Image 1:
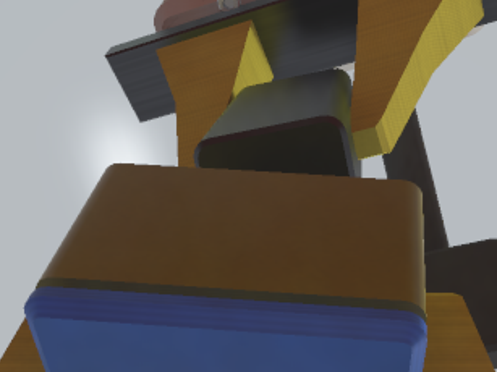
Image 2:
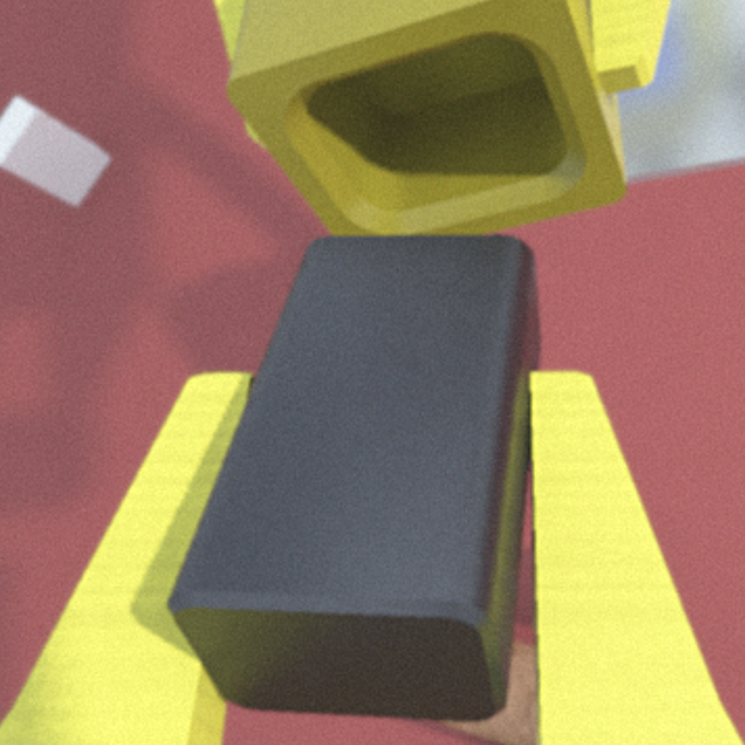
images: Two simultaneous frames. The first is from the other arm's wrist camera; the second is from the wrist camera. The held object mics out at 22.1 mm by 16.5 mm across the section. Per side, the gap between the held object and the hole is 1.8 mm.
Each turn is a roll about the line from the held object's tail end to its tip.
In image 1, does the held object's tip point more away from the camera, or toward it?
Toward
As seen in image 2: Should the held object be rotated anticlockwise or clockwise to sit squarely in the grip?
Clockwise
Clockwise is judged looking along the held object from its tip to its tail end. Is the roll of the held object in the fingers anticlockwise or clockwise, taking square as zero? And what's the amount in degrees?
Clockwise, 5°
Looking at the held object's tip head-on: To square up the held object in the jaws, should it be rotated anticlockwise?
Yes
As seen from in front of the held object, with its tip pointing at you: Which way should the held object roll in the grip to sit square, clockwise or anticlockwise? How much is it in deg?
Anticlockwise, 5°
